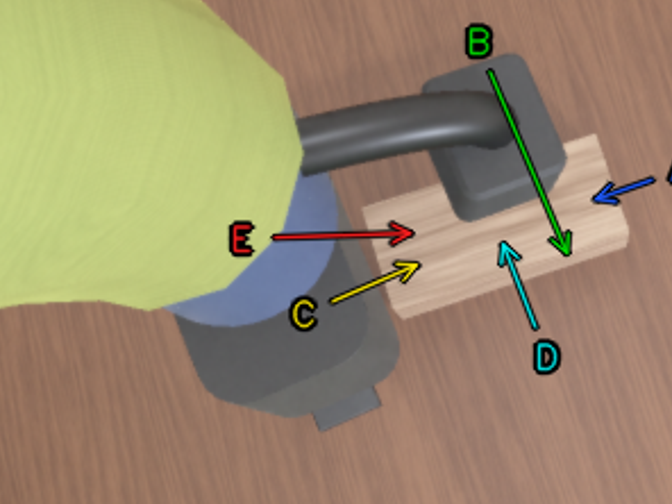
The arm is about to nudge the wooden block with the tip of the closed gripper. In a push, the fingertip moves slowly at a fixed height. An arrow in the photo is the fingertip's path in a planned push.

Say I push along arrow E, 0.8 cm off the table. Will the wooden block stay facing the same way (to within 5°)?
Yes
